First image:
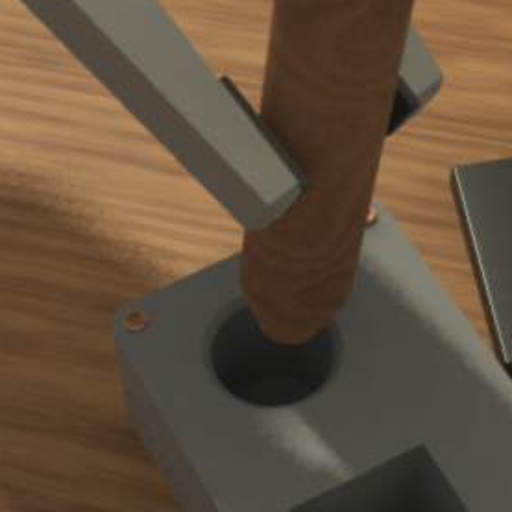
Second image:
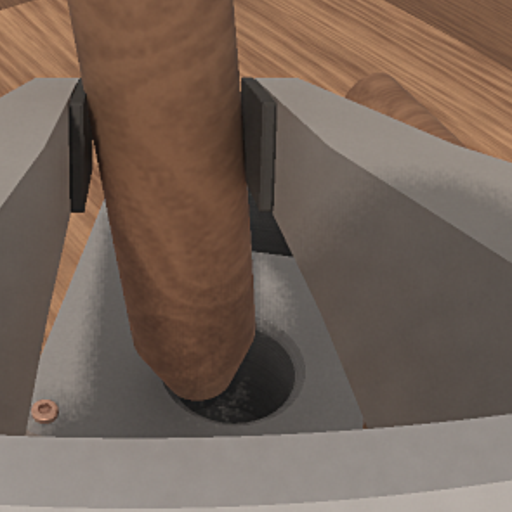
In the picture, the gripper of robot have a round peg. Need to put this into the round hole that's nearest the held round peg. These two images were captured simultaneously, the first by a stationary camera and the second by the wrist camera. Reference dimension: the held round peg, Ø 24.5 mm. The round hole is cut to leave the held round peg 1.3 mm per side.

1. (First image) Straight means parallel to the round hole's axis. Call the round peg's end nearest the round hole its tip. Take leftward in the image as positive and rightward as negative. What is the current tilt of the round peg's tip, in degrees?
7°

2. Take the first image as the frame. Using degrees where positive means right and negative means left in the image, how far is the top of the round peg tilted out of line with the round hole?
7°

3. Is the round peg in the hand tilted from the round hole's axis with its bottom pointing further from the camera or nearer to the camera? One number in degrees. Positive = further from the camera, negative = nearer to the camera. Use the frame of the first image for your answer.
-3

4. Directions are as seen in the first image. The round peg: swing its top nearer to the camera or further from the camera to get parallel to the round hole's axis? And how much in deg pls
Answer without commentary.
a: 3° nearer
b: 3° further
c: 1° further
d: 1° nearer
a

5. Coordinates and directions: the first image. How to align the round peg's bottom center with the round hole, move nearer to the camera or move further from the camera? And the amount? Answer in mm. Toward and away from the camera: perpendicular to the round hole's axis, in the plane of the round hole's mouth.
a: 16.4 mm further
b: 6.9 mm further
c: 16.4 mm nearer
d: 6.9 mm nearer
d

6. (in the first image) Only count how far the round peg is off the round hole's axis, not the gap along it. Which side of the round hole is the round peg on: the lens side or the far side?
the far side
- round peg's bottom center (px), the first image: (288, 318)
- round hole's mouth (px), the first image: (272, 348)
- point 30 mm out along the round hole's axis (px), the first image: (268, 269)
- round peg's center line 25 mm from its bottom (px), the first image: (301, 247)
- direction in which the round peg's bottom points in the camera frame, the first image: [-0.06, 0.56, 0.83]
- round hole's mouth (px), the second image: (233, 366)
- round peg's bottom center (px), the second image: (199, 374)
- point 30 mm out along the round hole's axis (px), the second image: (245, 270)
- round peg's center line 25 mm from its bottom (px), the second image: (189, 293)
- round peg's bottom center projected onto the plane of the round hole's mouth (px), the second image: (199, 377)
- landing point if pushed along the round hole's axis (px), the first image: (288, 321)
